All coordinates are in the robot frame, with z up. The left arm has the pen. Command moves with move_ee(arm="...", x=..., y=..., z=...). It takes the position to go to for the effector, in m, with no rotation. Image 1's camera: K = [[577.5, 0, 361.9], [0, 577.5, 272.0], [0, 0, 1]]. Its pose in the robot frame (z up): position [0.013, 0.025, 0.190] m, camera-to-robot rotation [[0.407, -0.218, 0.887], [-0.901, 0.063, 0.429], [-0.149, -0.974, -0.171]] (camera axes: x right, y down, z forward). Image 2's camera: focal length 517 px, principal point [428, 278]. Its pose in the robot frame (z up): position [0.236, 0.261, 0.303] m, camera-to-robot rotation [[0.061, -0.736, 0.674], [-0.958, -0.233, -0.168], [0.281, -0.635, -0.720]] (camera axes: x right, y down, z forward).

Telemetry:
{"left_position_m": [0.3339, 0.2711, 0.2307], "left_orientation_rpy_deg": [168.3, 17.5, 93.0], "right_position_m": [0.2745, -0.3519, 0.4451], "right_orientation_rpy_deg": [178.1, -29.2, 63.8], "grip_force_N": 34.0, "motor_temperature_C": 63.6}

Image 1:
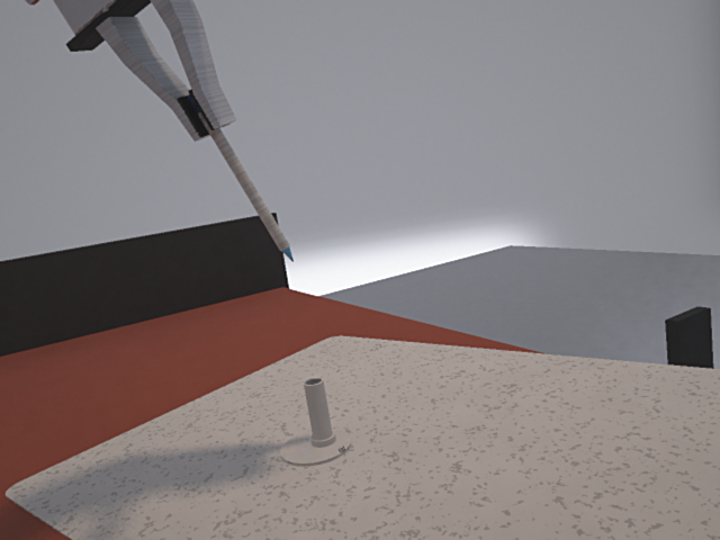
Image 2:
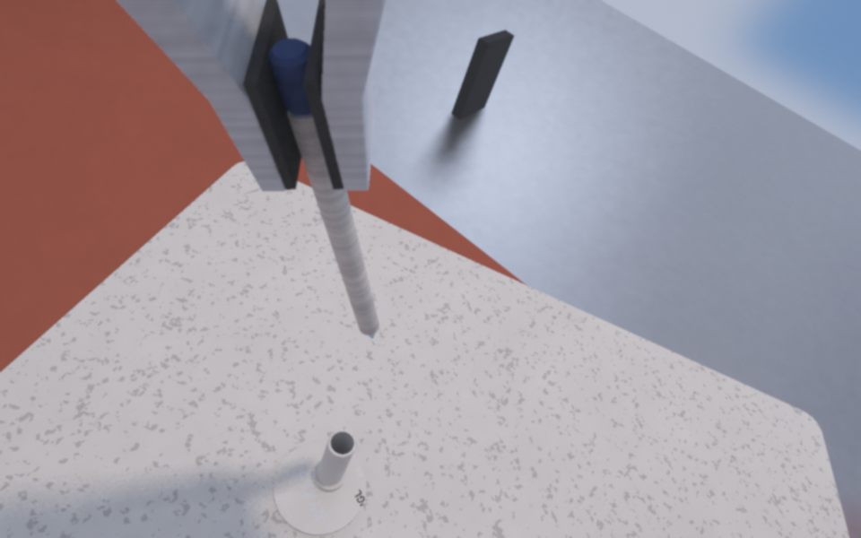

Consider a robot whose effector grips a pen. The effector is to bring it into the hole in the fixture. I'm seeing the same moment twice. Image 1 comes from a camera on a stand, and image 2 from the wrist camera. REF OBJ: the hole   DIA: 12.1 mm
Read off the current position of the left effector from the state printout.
[0.3339, 0.2711, 0.2307]
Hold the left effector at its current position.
move_ee(arm="left", x=0.3339, y=0.2711, z=0.2307)
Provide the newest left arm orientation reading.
[168.3, 17.5, 93.0]
